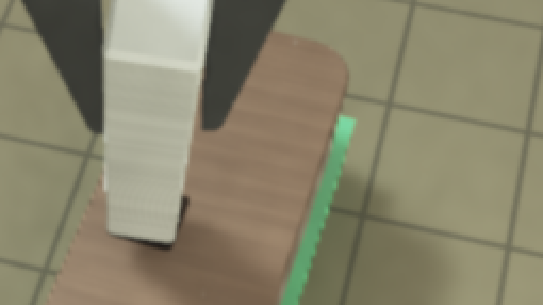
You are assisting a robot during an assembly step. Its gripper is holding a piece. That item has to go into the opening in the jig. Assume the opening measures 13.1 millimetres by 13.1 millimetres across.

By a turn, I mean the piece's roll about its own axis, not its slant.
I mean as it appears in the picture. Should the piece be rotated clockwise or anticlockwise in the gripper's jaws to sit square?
anticlockwise
